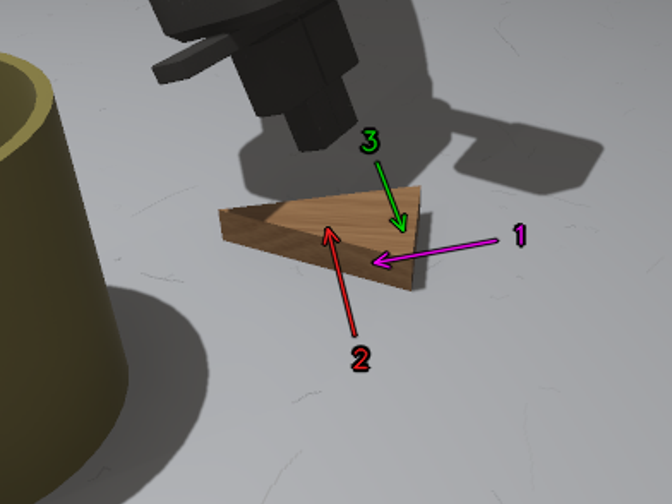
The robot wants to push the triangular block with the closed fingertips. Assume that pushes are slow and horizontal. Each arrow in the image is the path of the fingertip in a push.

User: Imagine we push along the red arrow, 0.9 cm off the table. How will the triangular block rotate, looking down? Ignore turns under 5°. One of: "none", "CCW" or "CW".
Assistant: CW
